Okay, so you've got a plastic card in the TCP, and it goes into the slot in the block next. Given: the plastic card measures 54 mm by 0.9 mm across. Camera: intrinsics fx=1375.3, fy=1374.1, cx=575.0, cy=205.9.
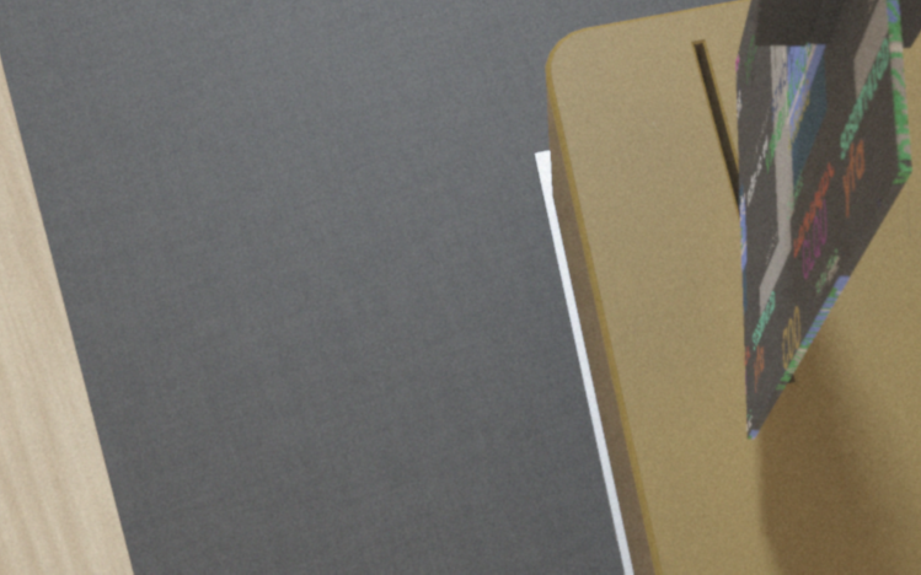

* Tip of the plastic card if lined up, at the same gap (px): [752, 169]
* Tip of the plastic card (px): [744, 241]

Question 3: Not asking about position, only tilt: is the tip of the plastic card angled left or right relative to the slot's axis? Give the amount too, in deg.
0.5° left

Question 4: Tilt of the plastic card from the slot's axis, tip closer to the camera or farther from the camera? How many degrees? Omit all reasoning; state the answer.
0.3° closer
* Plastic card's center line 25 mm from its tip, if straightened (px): [767, 167]

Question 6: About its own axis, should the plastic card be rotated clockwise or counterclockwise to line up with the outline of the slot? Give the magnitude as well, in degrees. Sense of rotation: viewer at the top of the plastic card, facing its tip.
12.5° counterclockwise
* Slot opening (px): [742, 204]
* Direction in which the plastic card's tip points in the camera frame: [-0.01, 0.37, 0.93]
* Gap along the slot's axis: 12.8 mm
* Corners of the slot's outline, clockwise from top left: [694, 47], [704, 46], [794, 375], [783, 378]
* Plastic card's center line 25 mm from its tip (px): [769, 166]
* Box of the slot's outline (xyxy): [694, 46, 794, 378]

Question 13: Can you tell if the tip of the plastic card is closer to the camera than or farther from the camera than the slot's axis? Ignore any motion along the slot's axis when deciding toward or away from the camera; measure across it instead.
Closer
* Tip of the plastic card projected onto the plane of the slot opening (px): [734, 272]
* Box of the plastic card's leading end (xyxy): [735, 72, 753, 428]
